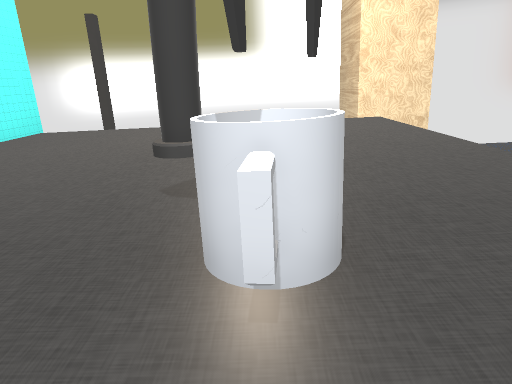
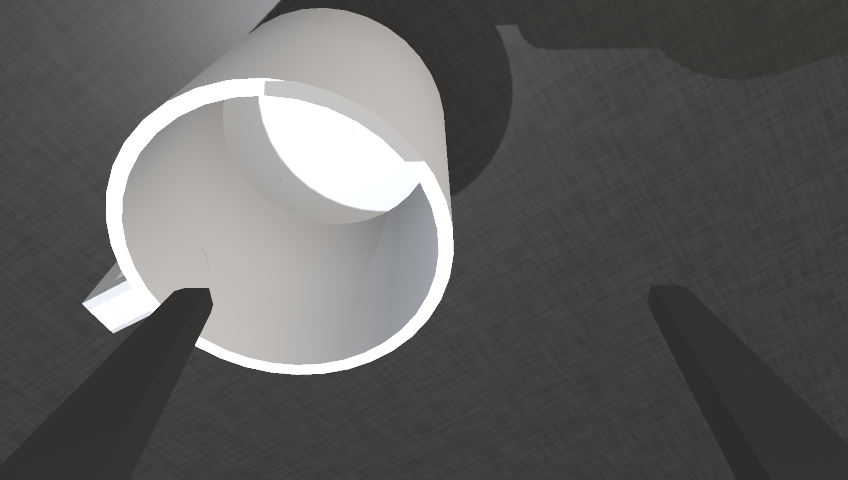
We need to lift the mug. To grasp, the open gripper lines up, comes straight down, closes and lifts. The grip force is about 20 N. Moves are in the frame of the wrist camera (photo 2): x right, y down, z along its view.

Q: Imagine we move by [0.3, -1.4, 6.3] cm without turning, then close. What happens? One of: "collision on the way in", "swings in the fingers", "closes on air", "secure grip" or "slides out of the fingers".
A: secure grip
